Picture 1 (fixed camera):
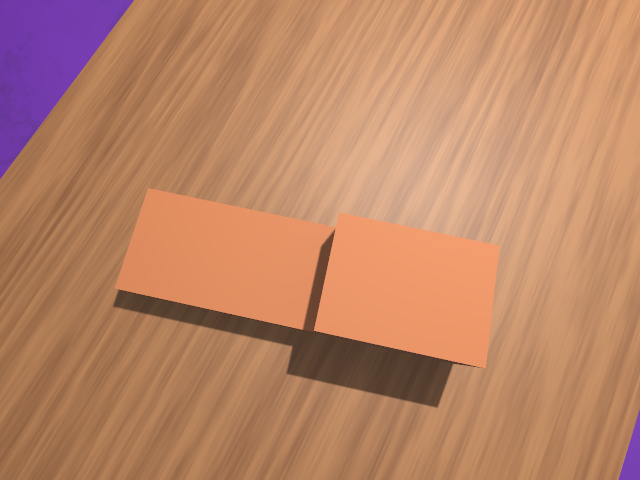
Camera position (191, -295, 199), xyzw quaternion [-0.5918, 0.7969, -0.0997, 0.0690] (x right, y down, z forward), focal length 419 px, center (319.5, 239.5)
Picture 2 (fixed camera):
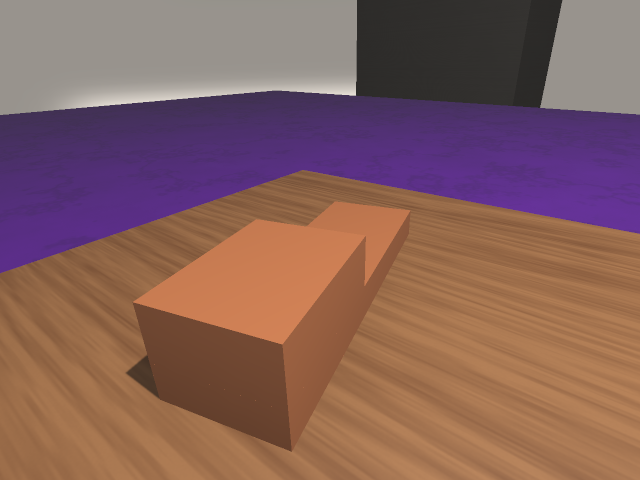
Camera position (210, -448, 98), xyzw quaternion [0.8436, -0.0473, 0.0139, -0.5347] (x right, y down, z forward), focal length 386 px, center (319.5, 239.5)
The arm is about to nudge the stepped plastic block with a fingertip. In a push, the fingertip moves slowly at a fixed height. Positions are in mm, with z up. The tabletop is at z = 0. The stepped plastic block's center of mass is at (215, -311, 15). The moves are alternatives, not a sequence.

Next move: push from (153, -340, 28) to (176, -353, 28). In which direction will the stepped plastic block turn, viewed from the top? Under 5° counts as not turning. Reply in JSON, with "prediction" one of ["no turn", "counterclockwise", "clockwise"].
{"prediction": "counterclockwise"}

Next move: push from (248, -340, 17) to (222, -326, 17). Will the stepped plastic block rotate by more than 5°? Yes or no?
Yes

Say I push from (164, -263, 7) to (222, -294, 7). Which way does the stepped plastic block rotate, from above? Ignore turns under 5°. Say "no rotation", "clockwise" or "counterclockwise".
clockwise

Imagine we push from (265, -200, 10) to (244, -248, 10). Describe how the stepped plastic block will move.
It slides along with almost no turn.

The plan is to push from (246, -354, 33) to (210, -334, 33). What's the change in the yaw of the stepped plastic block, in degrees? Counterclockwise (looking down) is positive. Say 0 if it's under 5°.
-17

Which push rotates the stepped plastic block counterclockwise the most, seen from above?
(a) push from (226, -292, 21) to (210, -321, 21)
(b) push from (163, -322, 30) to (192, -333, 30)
(b)
